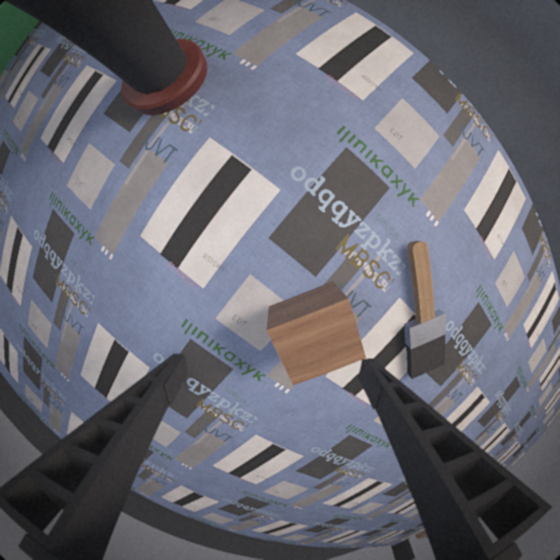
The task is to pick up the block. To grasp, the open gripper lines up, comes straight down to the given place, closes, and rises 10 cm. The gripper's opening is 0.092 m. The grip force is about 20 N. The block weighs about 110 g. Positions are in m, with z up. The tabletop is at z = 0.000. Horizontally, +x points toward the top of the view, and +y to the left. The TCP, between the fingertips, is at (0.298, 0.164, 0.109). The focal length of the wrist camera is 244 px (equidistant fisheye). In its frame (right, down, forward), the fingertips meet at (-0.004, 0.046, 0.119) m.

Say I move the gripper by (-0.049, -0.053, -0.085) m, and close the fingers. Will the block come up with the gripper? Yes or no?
No

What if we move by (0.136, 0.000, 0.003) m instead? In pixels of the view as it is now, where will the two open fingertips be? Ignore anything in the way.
(174, 94) and (371, 97)

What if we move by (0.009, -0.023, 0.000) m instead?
(226, 351) and (399, 350)

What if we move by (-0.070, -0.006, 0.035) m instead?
(206, 489) and (362, 488)

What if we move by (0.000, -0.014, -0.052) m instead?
(229, 325) and (356, 327)
